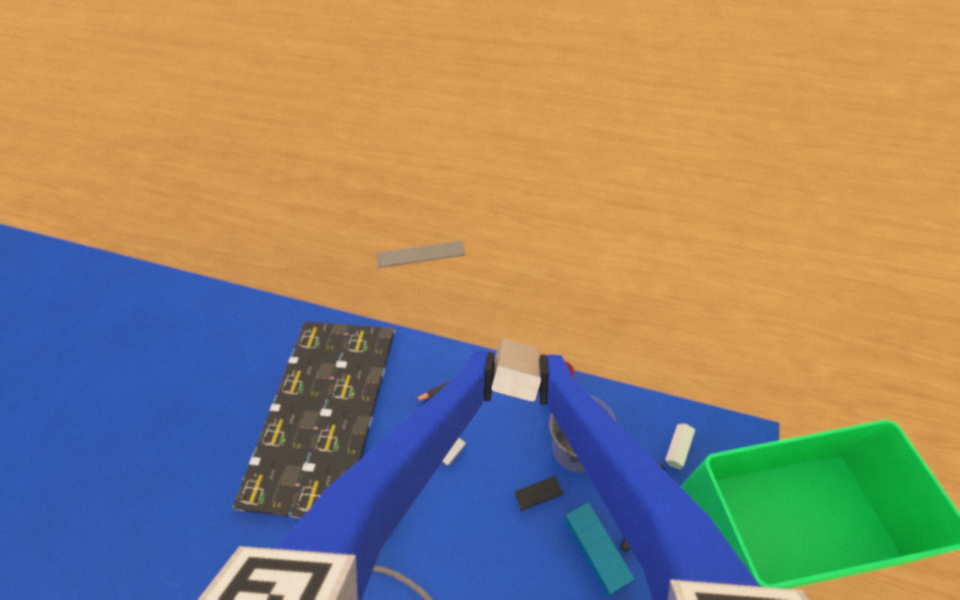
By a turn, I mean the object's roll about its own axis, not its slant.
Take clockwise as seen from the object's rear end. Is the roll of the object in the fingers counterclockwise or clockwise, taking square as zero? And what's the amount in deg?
13.1° clockwise
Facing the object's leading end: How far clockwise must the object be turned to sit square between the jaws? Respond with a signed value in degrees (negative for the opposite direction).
13.1
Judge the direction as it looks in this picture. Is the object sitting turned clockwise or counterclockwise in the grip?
clockwise
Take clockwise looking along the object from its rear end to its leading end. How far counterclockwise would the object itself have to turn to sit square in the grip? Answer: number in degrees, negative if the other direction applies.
13.1
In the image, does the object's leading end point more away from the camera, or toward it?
away
